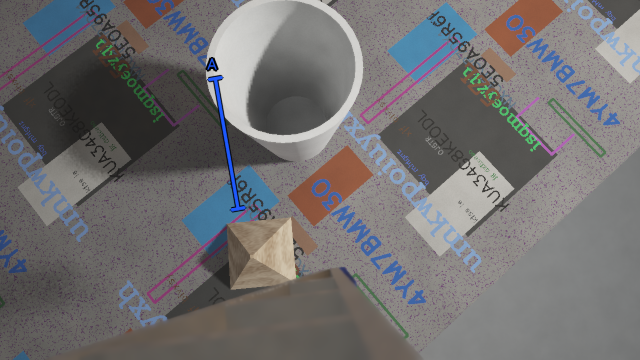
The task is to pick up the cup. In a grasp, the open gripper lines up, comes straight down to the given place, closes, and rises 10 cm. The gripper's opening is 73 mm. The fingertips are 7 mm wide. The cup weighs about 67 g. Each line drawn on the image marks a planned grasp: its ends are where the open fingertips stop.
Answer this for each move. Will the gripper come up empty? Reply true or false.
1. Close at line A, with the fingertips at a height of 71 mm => true
